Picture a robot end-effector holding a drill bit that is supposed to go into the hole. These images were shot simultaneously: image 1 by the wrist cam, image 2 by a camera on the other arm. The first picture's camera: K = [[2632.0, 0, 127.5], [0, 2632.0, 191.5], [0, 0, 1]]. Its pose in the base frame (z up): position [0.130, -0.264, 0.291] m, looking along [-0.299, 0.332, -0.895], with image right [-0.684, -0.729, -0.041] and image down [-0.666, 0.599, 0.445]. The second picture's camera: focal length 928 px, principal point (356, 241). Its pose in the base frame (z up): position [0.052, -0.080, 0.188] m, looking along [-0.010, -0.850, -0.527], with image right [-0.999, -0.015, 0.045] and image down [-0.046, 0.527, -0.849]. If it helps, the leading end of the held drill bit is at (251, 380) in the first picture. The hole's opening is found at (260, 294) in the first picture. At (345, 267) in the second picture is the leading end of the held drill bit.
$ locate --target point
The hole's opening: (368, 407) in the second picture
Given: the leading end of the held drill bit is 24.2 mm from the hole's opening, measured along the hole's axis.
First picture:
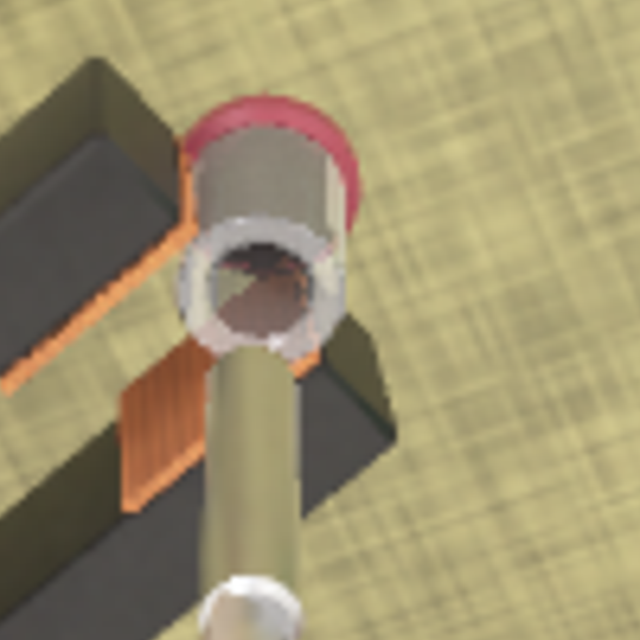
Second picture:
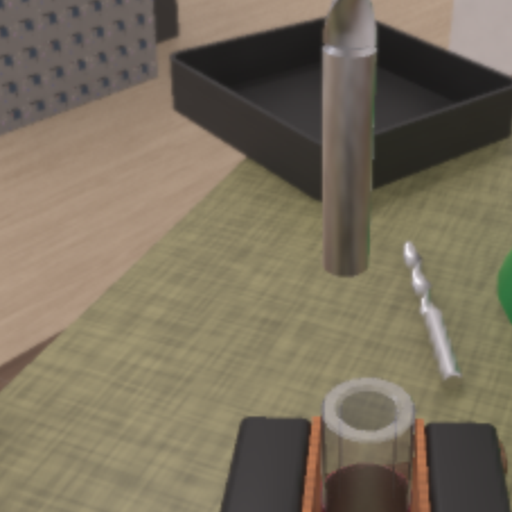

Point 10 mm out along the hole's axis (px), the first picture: (258, 349)
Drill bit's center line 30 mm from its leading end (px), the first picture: (251, 593)
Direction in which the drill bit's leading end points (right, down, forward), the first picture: [0.04, -0.42, 0.91]
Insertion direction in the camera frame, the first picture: [0.07, -0.42, 0.90]
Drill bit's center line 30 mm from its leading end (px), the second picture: (349, 73)
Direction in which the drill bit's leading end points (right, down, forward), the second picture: [-0.02, 0.86, 0.51]
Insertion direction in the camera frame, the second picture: [-0.01, 0.85, 0.53]
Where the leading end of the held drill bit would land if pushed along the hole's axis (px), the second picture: (344, 393)
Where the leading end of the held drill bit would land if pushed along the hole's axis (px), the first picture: (257, 244)
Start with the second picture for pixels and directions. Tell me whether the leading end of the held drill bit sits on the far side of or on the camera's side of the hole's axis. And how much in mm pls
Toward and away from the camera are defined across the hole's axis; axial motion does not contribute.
Far side, 3.1 mm
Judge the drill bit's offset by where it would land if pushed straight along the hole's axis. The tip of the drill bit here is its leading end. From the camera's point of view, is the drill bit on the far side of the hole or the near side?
The far side
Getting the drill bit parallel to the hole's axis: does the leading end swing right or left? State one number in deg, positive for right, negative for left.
1
